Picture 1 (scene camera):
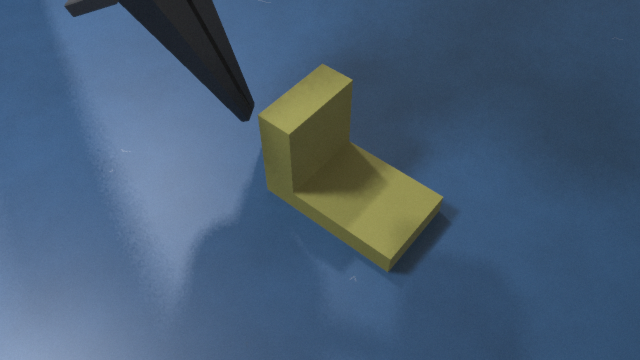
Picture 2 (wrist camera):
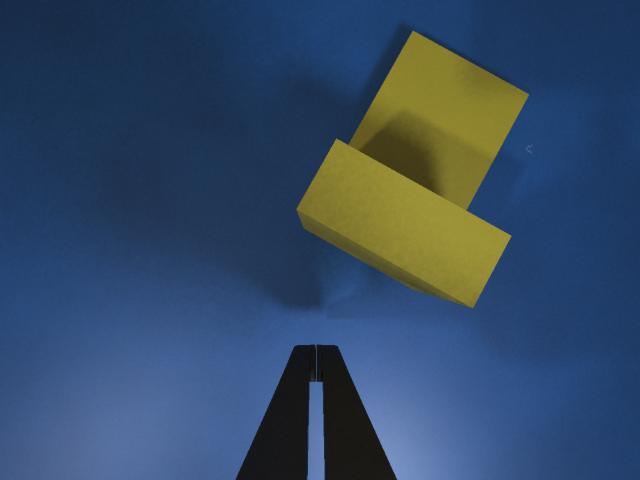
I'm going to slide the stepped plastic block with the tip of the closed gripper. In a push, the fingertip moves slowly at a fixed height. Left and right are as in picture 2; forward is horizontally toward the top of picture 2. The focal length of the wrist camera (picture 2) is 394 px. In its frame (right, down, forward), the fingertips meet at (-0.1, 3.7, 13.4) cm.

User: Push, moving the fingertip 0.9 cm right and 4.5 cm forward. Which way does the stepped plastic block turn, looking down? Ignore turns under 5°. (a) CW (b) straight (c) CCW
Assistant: a
